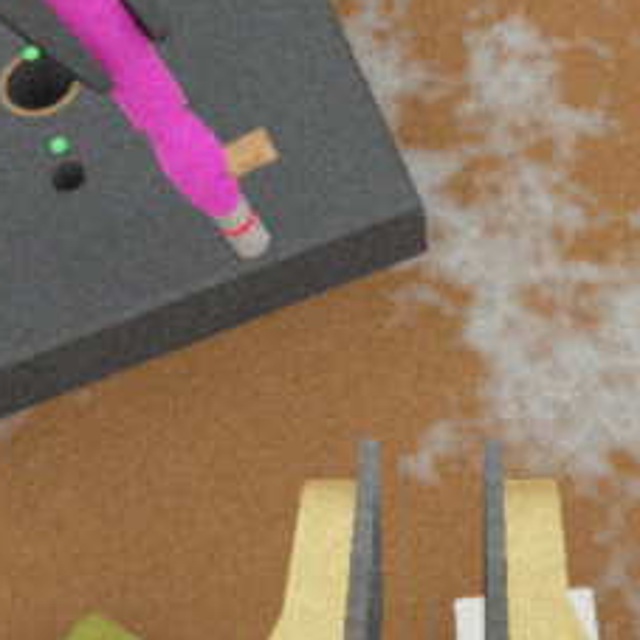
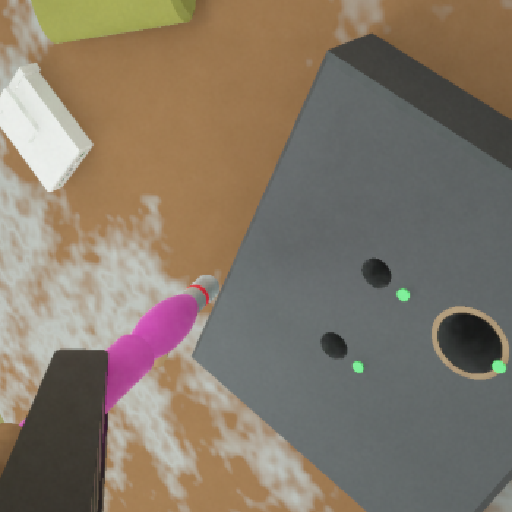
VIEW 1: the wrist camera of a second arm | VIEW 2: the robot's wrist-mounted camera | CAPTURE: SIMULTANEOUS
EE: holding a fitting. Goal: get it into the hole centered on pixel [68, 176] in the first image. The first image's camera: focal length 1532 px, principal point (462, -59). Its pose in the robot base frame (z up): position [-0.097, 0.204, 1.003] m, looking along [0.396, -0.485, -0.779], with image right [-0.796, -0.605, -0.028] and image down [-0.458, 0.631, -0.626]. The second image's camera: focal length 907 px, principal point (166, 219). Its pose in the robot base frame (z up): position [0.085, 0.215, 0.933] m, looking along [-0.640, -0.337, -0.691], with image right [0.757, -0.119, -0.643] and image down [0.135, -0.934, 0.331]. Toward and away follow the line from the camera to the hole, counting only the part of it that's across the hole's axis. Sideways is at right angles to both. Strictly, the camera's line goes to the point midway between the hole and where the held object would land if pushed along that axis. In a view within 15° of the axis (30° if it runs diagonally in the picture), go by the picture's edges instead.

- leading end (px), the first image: (253, 243)
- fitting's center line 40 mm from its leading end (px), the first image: (121, 56)
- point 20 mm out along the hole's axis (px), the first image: (33, 100)
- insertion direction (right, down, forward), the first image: [0.03, 0.63, 0.78]
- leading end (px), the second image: (208, 286)
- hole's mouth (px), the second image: (376, 273)
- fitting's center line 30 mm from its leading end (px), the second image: (134, 354)
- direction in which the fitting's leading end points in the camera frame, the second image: [0.42, -0.28, 0.86]
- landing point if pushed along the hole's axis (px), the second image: (226, 274)
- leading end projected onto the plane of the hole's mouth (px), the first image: (258, 262)

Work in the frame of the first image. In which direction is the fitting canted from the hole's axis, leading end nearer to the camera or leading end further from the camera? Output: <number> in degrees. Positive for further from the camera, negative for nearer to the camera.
-12

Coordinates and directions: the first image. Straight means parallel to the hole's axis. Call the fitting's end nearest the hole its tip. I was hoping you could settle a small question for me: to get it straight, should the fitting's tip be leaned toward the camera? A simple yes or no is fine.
No

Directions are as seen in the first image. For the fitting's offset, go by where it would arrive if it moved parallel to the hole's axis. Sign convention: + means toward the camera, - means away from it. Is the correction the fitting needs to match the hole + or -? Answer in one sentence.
The correction is -.

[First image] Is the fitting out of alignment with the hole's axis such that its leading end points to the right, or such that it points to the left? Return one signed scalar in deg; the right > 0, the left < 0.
11
